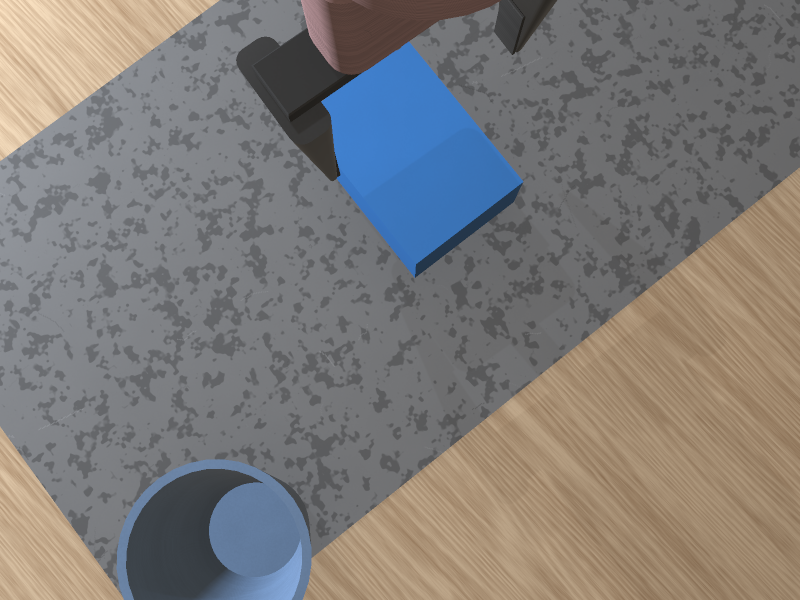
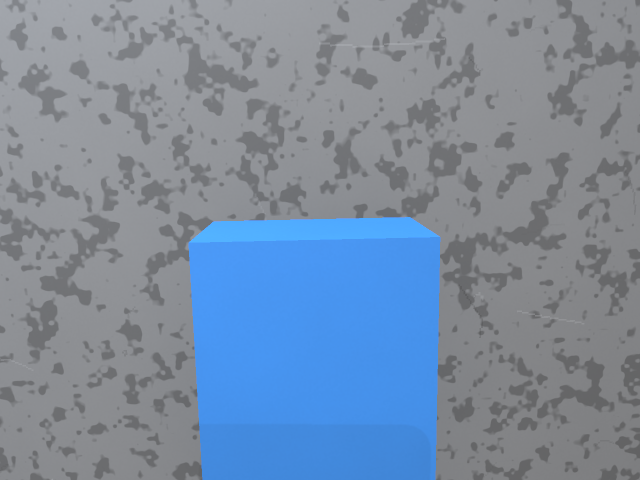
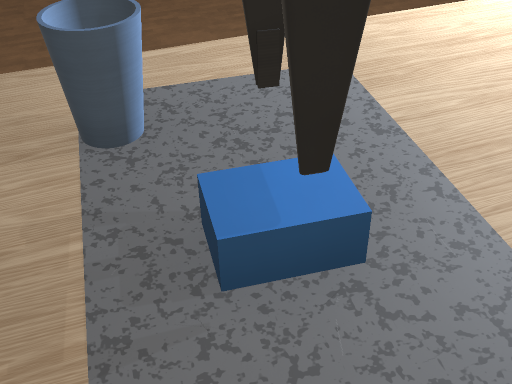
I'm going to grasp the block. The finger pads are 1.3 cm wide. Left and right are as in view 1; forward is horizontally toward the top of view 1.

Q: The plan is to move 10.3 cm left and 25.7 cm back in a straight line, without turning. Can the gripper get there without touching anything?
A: No.
